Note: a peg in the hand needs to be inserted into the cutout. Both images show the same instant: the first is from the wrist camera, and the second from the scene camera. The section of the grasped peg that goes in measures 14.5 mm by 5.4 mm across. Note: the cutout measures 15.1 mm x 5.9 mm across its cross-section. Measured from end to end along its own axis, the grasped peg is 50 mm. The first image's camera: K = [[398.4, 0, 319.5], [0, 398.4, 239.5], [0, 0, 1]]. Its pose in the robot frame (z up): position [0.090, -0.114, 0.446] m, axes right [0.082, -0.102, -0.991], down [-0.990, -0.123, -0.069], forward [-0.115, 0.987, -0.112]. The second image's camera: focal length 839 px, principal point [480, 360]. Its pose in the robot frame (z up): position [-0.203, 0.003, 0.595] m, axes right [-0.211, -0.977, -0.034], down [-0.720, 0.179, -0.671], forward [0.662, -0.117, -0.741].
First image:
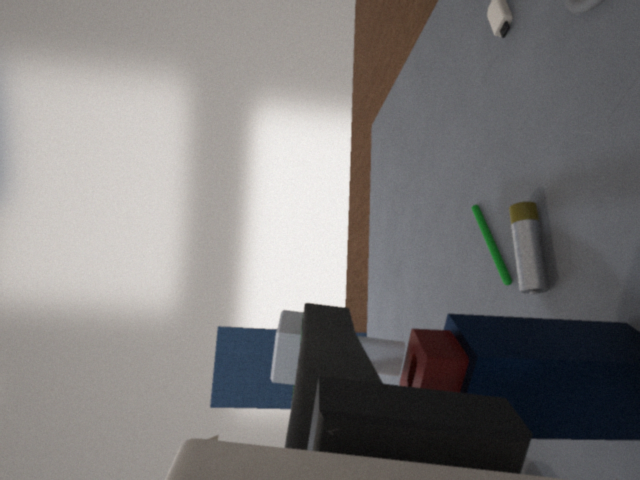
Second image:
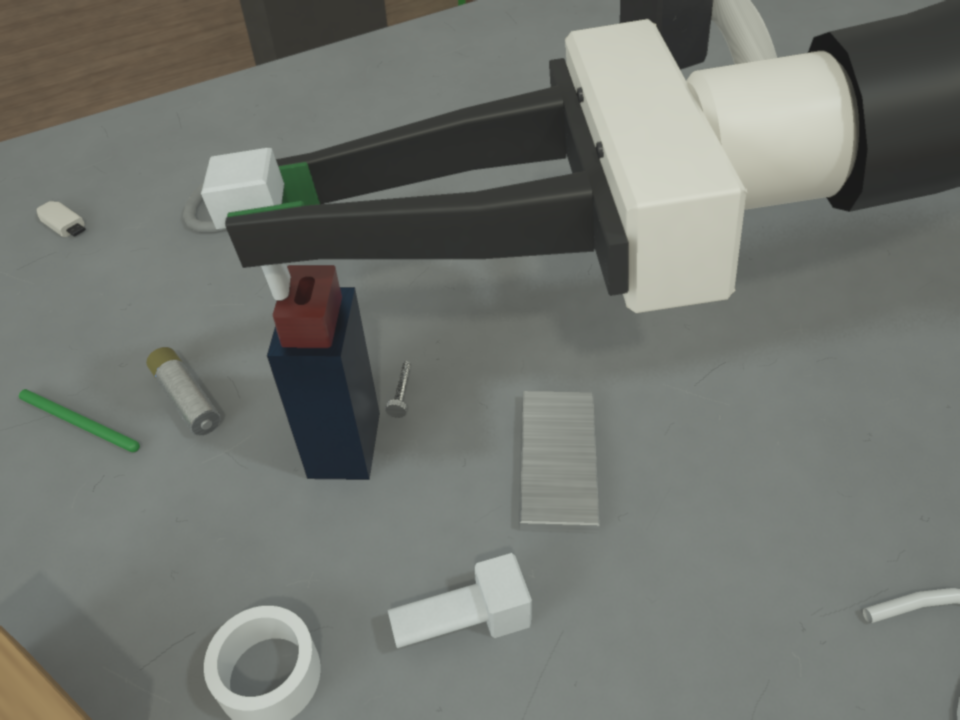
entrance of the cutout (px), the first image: [412, 371]
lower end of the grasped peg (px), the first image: [401, 359]
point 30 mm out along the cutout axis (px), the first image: [333, 369]
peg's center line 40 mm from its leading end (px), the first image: [300, 346]
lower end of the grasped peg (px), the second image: [282, 286]
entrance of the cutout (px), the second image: [304, 290]
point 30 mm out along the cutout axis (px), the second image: [287, 224]
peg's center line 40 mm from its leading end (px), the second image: [246, 193]
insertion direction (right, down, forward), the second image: [0.03, 0.67, 0.74]
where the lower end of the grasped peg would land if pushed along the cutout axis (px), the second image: [283, 290]
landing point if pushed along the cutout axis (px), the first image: [406, 359]

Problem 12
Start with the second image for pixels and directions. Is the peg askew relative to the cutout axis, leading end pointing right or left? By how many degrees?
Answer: right, 4 degrees

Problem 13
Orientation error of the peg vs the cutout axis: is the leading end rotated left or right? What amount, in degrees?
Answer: right, 4 degrees

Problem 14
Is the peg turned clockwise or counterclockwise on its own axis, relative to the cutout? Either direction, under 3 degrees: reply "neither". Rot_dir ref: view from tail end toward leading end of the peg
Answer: counterclockwise

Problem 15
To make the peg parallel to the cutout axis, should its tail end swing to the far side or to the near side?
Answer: near side

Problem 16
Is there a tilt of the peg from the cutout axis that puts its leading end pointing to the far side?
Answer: no

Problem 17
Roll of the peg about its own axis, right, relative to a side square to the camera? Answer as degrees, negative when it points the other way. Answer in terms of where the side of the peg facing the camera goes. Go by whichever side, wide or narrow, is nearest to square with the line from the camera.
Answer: -17

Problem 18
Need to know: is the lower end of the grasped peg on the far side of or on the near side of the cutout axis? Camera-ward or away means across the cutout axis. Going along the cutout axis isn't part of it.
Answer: far side

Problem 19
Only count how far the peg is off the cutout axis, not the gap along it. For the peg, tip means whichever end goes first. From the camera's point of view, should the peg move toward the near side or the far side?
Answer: Toward the near side.
